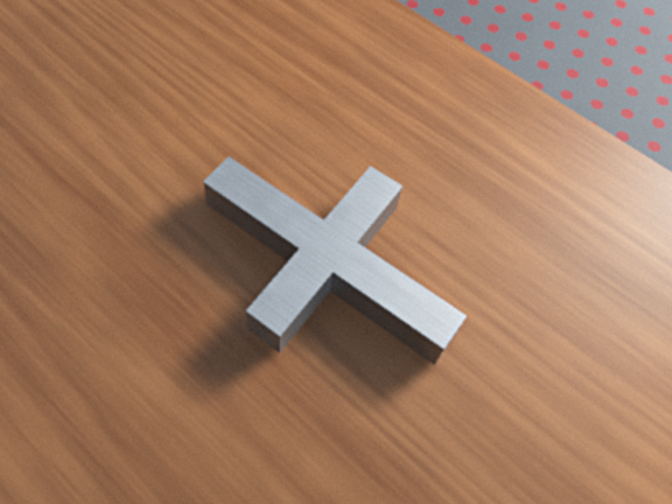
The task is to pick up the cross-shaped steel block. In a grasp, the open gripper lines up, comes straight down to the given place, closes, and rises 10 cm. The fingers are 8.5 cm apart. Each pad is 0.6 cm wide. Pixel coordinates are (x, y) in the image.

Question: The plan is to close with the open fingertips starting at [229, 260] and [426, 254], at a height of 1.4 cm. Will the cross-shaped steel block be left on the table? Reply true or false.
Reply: false
